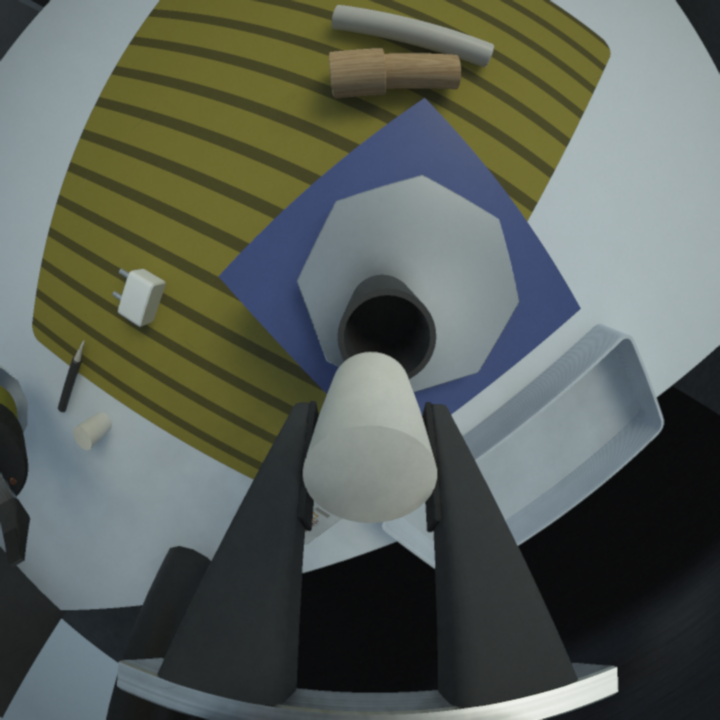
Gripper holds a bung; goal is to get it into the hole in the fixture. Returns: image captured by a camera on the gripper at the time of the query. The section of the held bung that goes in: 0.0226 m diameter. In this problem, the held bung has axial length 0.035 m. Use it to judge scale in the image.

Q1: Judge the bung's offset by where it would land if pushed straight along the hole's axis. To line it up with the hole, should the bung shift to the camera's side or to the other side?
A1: the camera's side
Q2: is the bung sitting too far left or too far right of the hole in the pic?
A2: too far left
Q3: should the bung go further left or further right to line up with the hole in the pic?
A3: further right
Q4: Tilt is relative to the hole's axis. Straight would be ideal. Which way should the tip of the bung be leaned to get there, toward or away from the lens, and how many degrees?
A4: Away from the lens, 5.8°
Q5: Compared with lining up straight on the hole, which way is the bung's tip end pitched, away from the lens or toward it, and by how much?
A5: Toward the lens, 5.8°
